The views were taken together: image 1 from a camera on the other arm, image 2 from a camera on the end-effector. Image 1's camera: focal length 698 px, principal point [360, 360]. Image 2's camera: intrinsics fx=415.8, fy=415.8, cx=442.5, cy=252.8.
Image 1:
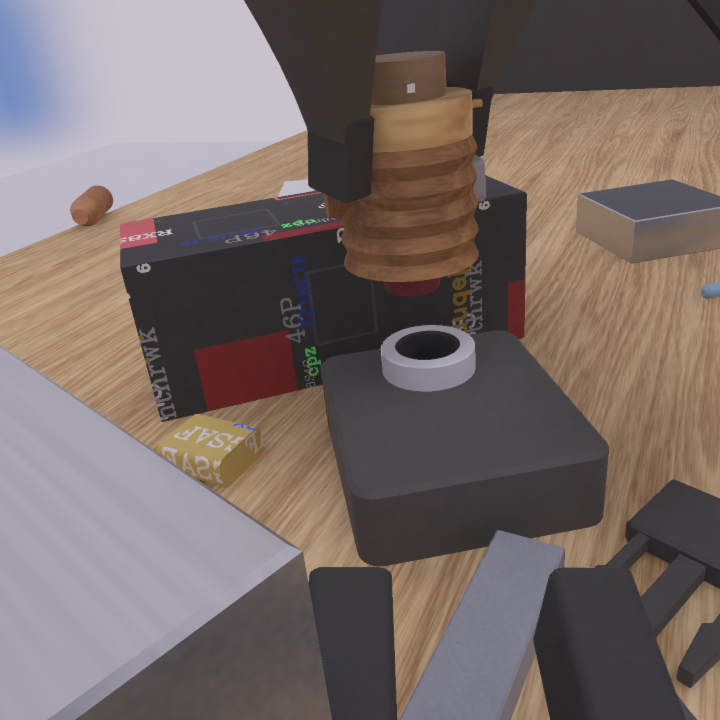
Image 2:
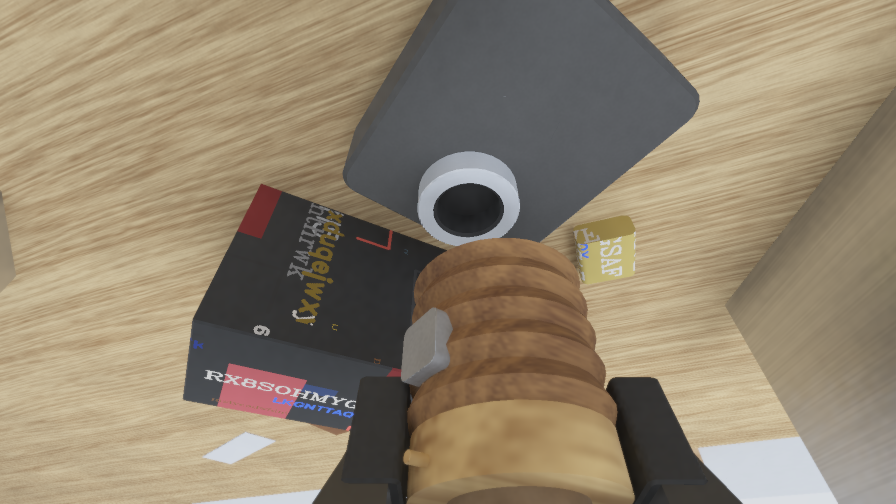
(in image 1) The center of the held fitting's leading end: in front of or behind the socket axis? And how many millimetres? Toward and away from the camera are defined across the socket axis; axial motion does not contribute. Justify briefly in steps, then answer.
Image 1: tip at [412, 286], socket at [427, 344]
Image 2: tip at [492, 267], socket at [468, 211]
Let g be the gap along the axis, d the offset away from image 1's camera, and s the offset to the right in image 1
s ≈ -3.5 mm
In image 1 it looks 17.3 mm out along the axis: 0.89 g + 0.45 d = 17.3
In image 2 it looks 5.2 mm across the axis (right is positive): -0.79 d - 0.61 s = 5.2
Solving: g = 21.4 mm, d = -3.9 mm
Final answer: In front, 3.9 mm
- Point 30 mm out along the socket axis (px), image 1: [422, 252]
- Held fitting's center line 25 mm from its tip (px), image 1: [407, 201]
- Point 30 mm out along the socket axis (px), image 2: [473, 295]
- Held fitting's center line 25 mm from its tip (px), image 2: [502, 357]
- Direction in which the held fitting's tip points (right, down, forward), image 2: [0.01, -0.72, 0.69]
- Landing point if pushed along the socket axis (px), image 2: [486, 211]
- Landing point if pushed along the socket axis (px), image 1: [416, 351]
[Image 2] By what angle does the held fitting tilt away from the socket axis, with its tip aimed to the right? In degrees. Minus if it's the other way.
0
